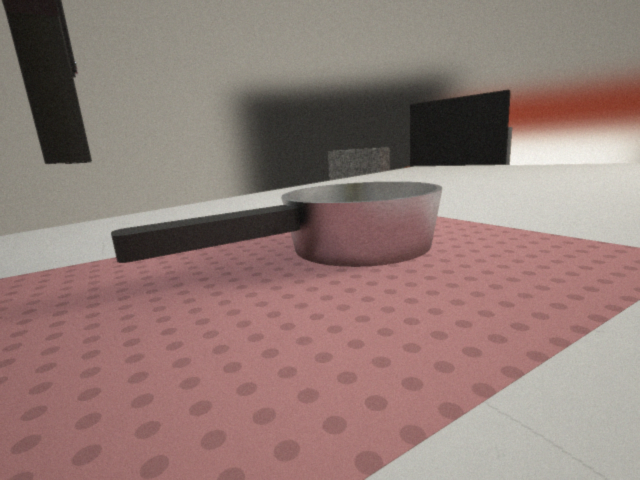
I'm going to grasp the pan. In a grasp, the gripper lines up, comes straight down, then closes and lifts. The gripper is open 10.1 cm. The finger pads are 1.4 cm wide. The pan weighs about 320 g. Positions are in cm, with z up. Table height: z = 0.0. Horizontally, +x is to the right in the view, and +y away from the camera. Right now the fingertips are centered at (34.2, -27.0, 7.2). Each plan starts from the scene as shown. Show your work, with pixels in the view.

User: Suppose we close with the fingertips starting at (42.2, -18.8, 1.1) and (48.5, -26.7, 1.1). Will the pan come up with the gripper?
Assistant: Open fingertips: (273, 234) and (372, 262)
Their height above the table: 1.1 cm
Way in: clear.
The fingers overlap it by 2.9 cm from their tips.
Width at the pads: 5.5 cm
Once gripped, the pads press on it head-on.
Weight: about 320 g
Center of mass: (350, 226), 4.0 cm horizontally from the middle of where it's gripped
The pads can hold that.
Answer: Yes

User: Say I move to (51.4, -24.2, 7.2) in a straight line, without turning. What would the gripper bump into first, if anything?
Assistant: Path of the gripper's tip: (75, 163) to (414, 139)
Height above the table: 7.2 cm to 7.2 cm
Nothing is in the way.
Answer: Nothing
